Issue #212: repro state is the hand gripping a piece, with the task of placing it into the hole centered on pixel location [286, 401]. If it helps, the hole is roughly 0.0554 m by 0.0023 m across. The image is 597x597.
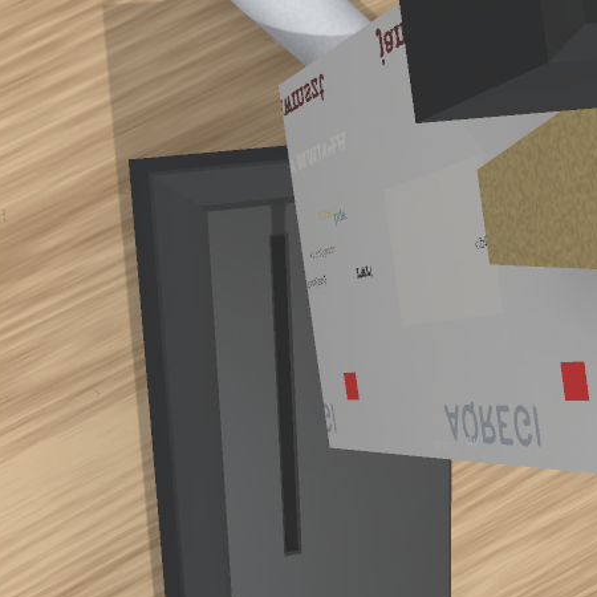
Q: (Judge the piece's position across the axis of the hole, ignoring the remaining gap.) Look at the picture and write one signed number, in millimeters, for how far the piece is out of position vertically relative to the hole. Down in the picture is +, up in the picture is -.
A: -25 mm

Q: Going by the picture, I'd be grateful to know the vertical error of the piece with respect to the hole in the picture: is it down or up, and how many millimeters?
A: Up, 25 mm

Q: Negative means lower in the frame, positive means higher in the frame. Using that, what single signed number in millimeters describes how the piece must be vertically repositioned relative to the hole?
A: -25 mm

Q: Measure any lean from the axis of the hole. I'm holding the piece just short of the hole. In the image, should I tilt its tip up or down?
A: Up

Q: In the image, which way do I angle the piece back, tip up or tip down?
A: Tip up

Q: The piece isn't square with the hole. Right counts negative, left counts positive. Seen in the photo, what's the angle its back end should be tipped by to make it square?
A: 4°

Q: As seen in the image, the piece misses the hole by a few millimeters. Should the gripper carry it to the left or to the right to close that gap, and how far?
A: To the right, 1 mm

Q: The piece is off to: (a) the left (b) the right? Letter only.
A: a
